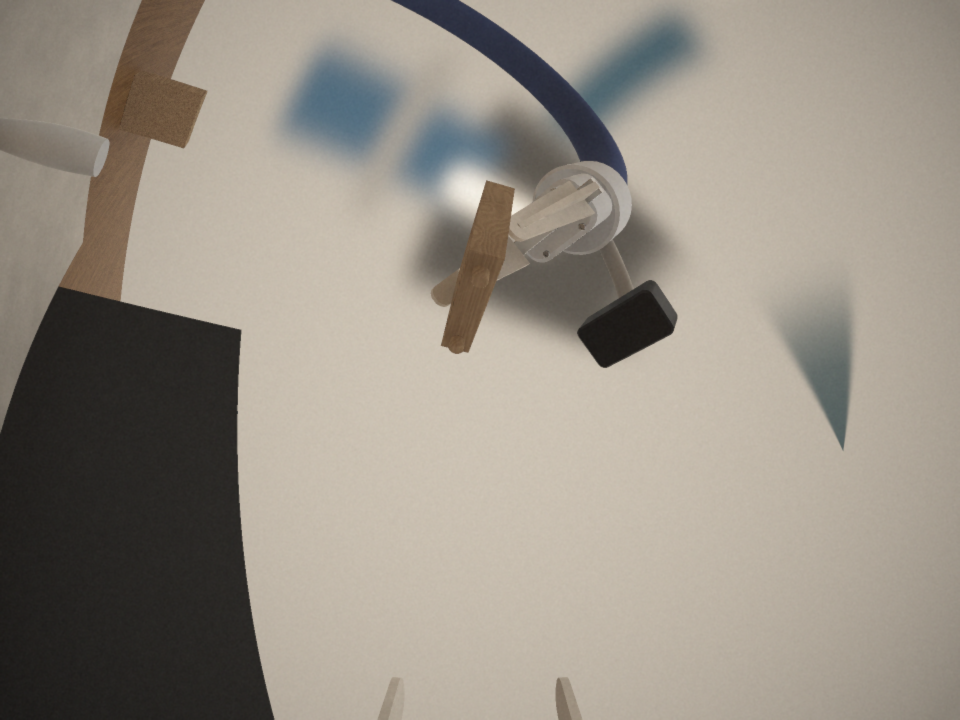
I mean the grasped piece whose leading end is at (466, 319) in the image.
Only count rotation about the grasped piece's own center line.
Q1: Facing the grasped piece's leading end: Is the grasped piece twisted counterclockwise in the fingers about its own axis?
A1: yes
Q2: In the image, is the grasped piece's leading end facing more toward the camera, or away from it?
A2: toward
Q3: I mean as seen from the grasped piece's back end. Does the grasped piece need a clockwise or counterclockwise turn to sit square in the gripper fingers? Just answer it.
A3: counterclockwise
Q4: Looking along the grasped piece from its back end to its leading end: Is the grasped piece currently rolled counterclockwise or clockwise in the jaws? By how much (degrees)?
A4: clockwise, 24 degrees
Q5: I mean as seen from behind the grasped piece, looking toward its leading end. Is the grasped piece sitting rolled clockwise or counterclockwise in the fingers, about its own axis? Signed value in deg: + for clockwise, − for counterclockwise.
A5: 24
